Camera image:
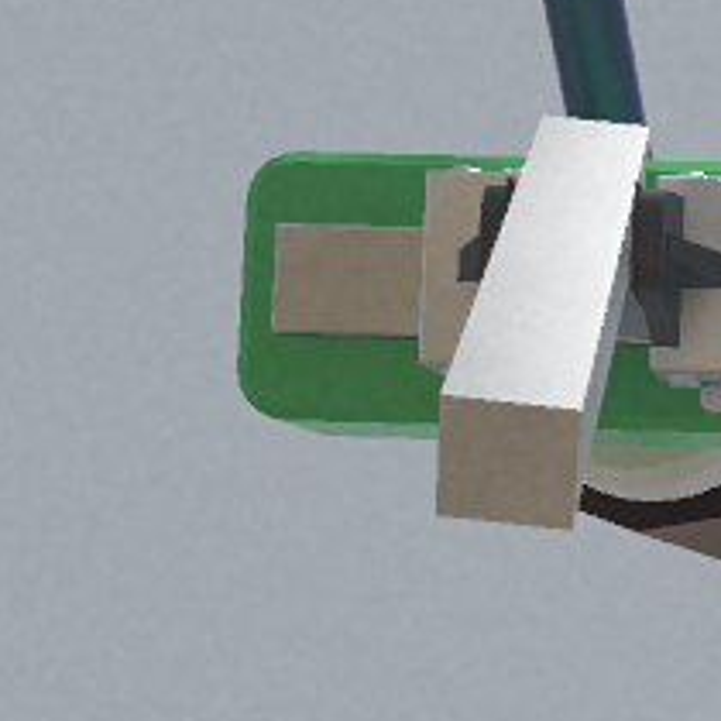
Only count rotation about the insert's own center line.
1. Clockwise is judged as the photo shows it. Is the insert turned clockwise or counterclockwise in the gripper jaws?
Clockwise
